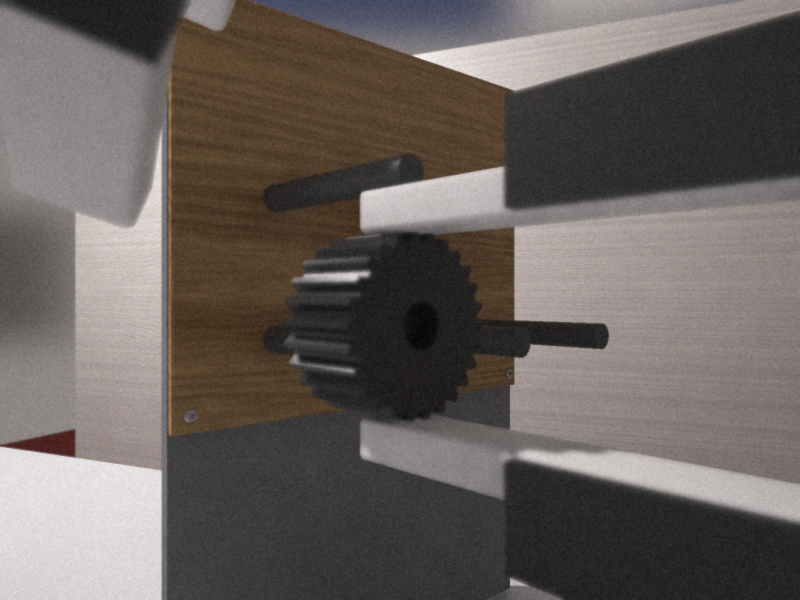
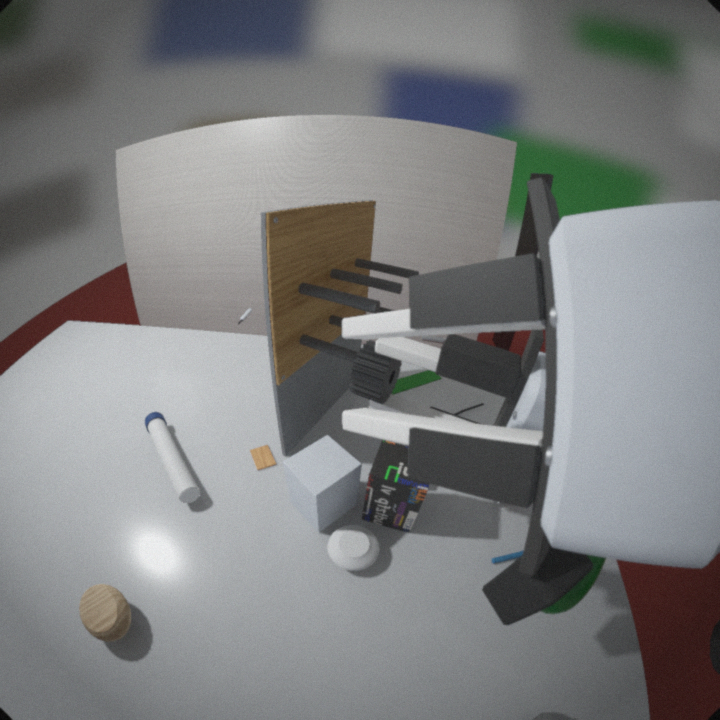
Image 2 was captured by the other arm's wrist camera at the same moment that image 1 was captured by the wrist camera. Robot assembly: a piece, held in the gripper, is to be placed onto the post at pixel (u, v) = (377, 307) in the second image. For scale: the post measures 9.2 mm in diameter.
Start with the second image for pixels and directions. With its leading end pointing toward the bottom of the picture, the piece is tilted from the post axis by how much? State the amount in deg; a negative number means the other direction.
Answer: 0.0

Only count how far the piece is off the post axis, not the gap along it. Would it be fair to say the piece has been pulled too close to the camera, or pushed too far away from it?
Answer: pushed
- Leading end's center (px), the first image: (354, 322)
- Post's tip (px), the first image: (411, 171)
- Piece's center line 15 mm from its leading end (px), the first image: (397, 325)
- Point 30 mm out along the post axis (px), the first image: (503, 152)
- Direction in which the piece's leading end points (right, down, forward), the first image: [-0.68, 0.00, 0.74]
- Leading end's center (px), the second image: (362, 367)
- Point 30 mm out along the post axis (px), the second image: (418, 318)
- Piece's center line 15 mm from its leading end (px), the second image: (381, 373)
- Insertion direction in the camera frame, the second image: [-0.89, -0.30, 0.35]
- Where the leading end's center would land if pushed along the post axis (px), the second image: (360, 366)
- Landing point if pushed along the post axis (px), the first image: (350, 322)
